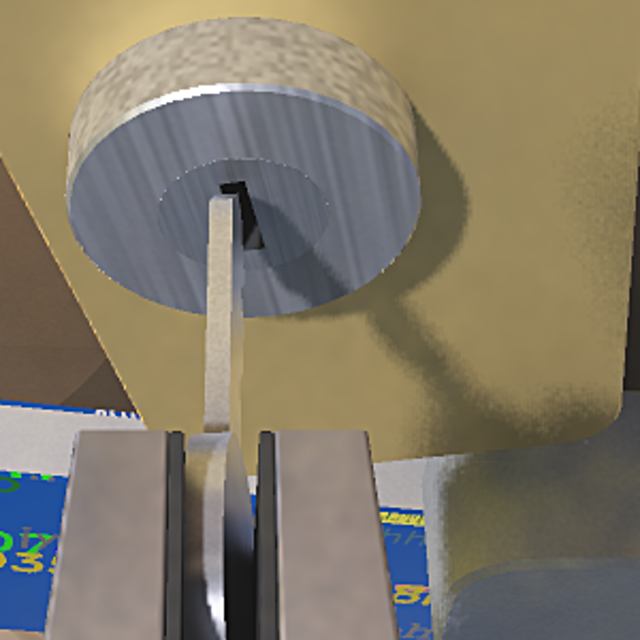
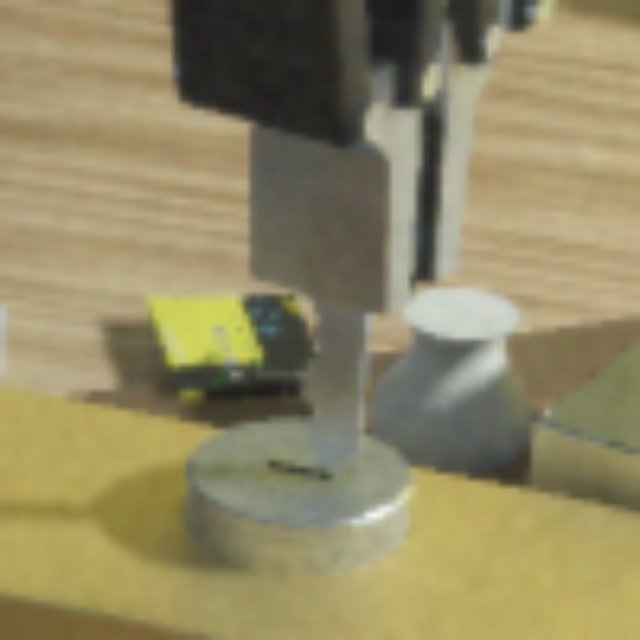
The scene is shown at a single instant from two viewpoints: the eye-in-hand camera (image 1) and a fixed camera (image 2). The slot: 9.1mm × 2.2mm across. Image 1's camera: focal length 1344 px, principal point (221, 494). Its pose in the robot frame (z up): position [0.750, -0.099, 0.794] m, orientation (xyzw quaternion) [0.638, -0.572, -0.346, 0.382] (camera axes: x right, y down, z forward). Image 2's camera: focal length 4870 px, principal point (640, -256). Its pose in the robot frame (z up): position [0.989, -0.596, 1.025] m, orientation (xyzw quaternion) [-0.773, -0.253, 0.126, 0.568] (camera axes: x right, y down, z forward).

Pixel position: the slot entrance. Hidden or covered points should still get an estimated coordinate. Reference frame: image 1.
(243, 217)
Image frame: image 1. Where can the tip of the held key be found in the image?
(228, 204)
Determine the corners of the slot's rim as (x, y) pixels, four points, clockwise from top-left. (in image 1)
(218, 184), (244, 180), (265, 248), (241, 251)
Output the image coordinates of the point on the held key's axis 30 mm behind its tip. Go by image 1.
(222, 532)
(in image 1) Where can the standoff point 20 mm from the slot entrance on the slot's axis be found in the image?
(243, 416)
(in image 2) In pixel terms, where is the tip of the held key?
(327, 464)
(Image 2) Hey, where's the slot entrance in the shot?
(299, 470)
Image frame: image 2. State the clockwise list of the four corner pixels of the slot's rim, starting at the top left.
(269, 460), (334, 473), (329, 480), (264, 467)
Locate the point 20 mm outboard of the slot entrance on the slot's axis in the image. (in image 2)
(310, 336)
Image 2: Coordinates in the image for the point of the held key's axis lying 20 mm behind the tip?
(336, 328)
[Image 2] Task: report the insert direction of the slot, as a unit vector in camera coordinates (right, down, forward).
[-0.09, 0.94, 0.32]
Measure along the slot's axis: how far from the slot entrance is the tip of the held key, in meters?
0.0016 m
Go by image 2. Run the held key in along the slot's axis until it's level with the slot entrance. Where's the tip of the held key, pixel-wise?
(326, 474)
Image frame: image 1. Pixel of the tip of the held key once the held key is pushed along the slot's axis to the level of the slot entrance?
(228, 189)
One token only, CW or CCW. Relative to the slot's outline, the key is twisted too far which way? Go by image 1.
CW
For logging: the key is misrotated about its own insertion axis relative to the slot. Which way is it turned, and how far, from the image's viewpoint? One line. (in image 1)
clockwise 5 degrees
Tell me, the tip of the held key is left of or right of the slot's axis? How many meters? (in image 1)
left, 0.0012 m
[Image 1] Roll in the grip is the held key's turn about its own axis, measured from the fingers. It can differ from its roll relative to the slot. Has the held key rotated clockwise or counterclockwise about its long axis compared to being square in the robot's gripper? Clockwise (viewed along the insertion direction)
counterclockwise
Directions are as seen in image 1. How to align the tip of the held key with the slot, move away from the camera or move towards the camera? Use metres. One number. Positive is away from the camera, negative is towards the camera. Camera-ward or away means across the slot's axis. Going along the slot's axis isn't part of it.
0.0035
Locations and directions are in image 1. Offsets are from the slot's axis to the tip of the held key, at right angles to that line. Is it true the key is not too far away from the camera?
Yes
